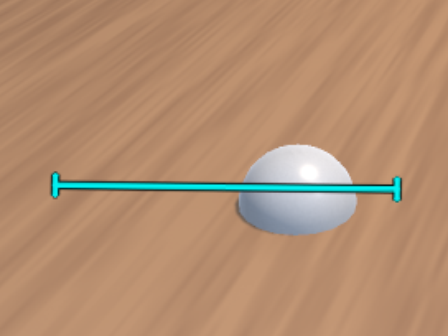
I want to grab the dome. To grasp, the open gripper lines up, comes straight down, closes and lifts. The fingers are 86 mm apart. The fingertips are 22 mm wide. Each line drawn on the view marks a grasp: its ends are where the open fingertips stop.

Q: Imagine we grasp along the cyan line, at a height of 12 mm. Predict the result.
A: It slips out of the fingers as they lift.
